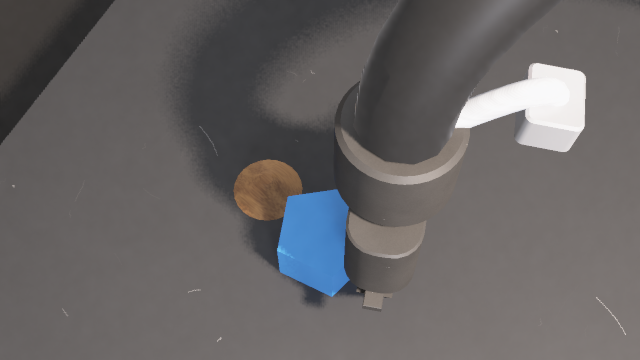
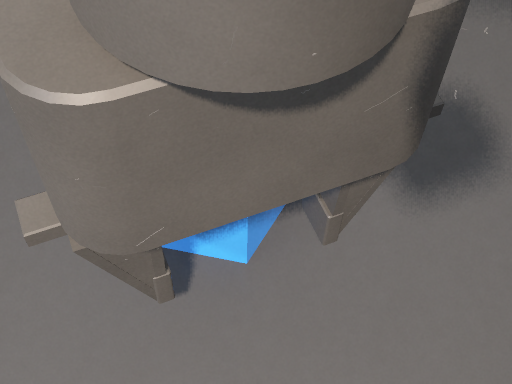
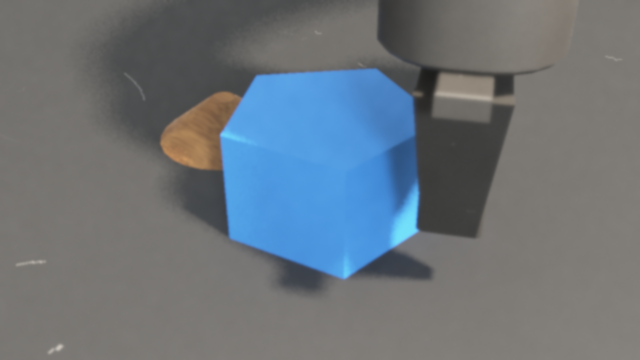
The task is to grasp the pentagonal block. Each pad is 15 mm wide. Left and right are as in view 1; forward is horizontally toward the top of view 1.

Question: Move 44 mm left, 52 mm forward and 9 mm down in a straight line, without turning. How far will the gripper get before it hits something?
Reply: About 16 mm
